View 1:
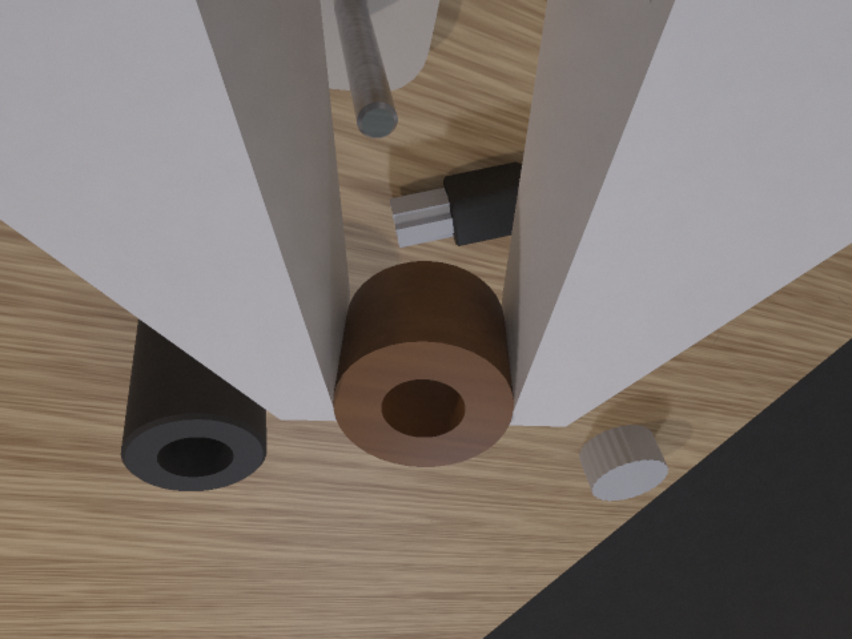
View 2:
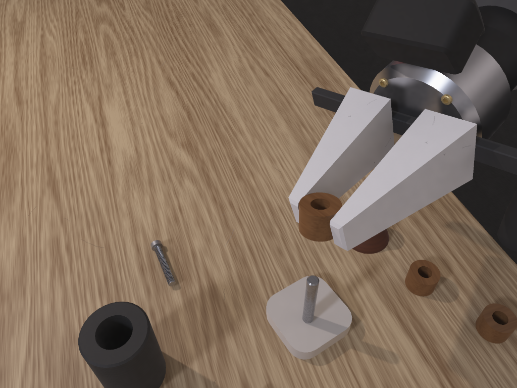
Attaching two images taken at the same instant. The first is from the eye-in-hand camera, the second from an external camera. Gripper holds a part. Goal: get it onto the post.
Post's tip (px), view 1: x=377, y=123
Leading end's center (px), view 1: x=425, y=324
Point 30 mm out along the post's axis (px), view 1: x=407, y=248
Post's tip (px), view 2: x=313, y=279
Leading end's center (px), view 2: x=319, y=229
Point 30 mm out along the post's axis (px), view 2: x=317, y=245
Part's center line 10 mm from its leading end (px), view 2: x=320, y=211
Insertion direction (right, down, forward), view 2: [0.01, 0.69, 0.73]
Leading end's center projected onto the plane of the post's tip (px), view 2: x=312, y=280
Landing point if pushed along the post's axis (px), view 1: x=378, y=126
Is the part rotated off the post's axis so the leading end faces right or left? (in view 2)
Right
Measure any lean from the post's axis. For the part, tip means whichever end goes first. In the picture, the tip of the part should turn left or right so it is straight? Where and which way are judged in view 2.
left
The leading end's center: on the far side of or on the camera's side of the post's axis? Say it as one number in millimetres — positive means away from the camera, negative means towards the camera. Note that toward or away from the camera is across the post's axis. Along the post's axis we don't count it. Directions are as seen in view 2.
-1
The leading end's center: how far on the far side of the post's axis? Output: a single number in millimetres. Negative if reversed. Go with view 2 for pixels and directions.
-1
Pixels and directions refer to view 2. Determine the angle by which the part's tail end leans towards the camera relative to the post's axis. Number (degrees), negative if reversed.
-13
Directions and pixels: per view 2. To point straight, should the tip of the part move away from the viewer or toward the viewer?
away
